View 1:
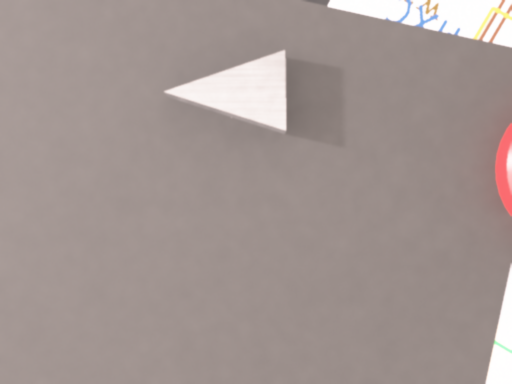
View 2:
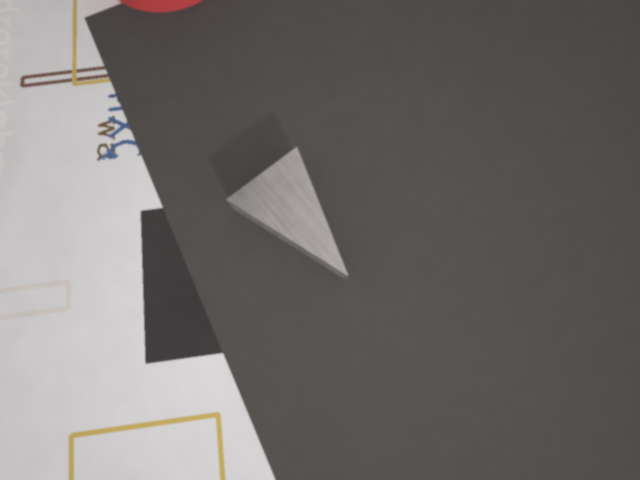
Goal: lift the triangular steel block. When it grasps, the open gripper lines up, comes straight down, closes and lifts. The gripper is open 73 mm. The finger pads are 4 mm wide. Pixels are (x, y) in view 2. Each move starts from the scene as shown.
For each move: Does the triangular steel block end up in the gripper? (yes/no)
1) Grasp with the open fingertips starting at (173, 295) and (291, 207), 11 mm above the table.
no
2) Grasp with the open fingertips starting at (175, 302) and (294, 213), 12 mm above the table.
no
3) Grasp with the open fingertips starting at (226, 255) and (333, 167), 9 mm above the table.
yes
